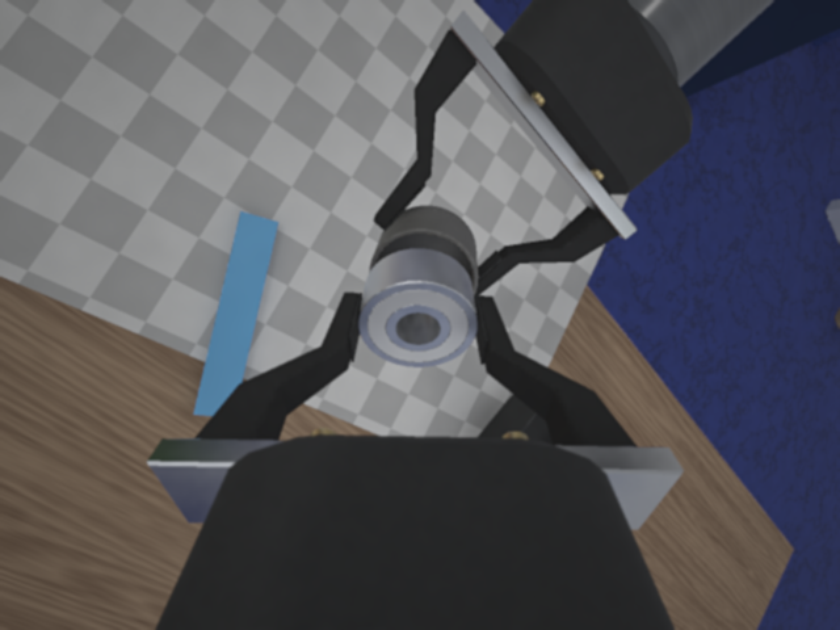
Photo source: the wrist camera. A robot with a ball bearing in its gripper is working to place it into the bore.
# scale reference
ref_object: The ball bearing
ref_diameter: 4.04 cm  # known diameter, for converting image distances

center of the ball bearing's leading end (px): x=418, y=294
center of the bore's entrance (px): x=422, y=280
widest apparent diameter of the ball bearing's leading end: 108 px
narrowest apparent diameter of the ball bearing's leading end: 84 px
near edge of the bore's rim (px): x=430, y=235
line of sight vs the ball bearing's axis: 39°
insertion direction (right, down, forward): [0.09, -0.61, 0.78]
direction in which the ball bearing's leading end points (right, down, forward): [0.00, -0.67, 0.74]
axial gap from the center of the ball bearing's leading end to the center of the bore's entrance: 15 mm
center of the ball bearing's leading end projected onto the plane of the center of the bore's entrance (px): x=422, y=273
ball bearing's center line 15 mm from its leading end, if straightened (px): x=414, y=319
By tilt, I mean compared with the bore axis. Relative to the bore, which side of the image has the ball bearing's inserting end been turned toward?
Left
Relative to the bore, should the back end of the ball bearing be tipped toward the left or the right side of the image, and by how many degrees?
Toward the left side, 6 degrees
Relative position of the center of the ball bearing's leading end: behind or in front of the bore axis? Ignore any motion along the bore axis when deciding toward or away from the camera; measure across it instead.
in front
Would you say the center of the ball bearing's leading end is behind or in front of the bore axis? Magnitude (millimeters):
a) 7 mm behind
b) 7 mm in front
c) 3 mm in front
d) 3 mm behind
c
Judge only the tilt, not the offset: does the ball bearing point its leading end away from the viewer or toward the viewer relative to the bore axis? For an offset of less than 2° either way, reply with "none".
toward
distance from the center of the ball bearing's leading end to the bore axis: 3 mm
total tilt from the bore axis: 7°
